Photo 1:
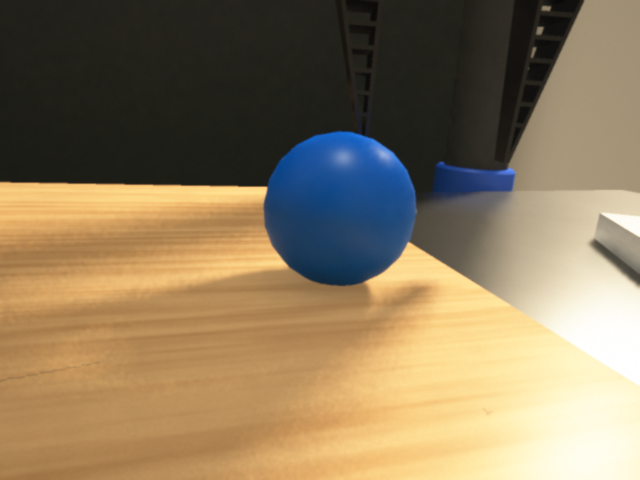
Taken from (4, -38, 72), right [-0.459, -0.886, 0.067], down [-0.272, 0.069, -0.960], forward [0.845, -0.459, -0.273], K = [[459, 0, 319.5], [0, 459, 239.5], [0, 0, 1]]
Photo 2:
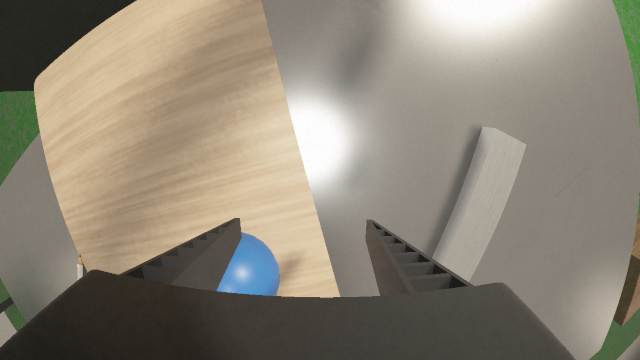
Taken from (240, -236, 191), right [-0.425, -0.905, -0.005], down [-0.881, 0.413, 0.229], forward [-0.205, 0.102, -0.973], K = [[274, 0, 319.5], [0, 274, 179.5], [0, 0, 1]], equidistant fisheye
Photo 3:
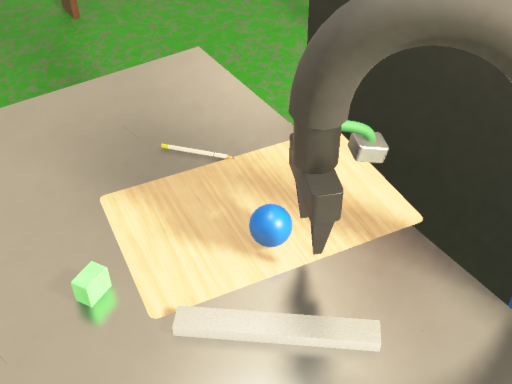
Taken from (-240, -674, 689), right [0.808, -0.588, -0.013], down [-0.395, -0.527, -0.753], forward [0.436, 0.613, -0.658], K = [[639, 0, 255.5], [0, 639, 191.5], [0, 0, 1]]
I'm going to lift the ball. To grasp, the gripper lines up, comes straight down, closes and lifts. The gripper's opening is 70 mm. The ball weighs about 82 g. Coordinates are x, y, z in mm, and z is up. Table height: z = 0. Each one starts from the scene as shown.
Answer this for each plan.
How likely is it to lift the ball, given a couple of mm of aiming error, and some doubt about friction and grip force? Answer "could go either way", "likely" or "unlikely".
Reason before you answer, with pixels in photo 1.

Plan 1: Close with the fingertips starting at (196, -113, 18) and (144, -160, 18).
Open fingertips: (265, 227) and (418, 252)
Their height above the table: 18 mm
Way in: clear.
The fingers overlap it by 46 mm from their tips.
Width at the pads: 63 mm
Once gripped, the pads press on it head-on.
Weight: about 82 g
Center of mass: (339, 209), 1 mm horizontally from the middle of where it's gripped
The pads can hold that.
Answer: likely

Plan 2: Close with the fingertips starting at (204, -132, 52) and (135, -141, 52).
Open fingertips: (298, 152) and (405, 174)
Their height above the table: 52 mm
Way in: clear.
The fingers overlap it by 12 mm from their tips.
They meet a corner or a slope.
That's too steep for friction to hold.
Answer: unlikely

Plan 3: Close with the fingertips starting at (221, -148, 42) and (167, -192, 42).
Open fingertips: (313, 168) and (448, 185)
Their height above the table: 42 mm
Way in: clear.
Between the pads: nothing. They close 7 mm to the side of it.
Answer: unlikely

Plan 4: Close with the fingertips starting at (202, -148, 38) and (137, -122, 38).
Open fingertips: (328, 181) and (352, 212)
Their height above the table: 38 mm
Way in: clear.
The fingers overlap it by 26 mm from their tips.
Width at the pads: 61 mm
Once gripped, the pads press on it about 10° from head-on.
Weight: about 82 g
Center of mass: (339, 209), 1 mm horizontally from the middle of where it's gripped
The pads can hold that.
Answer: likely

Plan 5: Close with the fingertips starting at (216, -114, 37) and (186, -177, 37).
Open fingertips: (254, 179) and (396, 188)
Their height above the table: 37 mm
Way in: clear.
The fingers overlap it by 10 mm from their tips.
They meet a corner or a slope.
That's too steep for friction to hold.
Answer: unlikely

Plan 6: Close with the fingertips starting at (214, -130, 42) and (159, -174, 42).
Open fingertips: (287, 171) and (428, 189)
Their height above the table: 42 mm
Way in: clear.
The fingers overlap it by 16 mm from their tips.
They meet a corner or a slope.
That's too steep for friction to hold.
Answer: unlikely

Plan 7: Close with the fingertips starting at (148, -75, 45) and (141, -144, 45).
Open fingertips: (209, 191) and (399, 191)
Their height above the table: 45 mm
Way in: a finger hits the ball at (393, 168).
Answer: unlikely

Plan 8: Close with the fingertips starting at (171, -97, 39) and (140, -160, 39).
Open fingertips: (252, 193) and (431, 203)
Their height above the table: 39 mm
Way in: clear.
The fingers overlap it by 23 mm from their tips.
Width at the pads: 58 mm
Once gripped, the pads press on it about 20° from head-on.
Weight: about 82 g
Center of mass: (339, 209), 15 mm horizontally from the middle of where it's gripped
The pads can hold that.
Answer: likely
